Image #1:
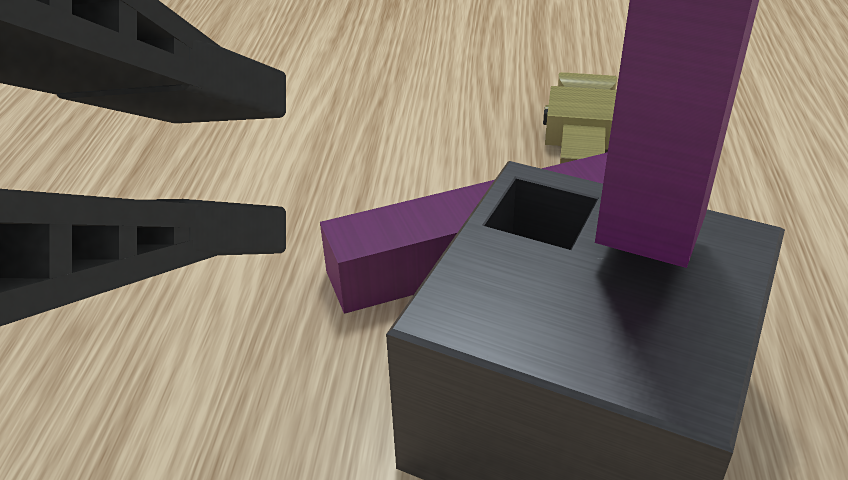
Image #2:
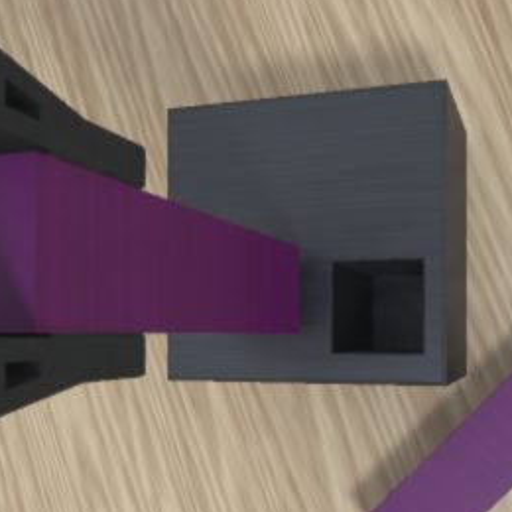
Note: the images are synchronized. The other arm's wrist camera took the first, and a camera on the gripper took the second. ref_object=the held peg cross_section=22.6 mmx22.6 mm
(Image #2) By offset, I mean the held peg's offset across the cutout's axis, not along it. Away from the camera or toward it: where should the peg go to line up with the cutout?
Toward it

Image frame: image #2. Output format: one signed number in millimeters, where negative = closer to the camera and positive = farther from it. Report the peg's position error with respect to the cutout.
30
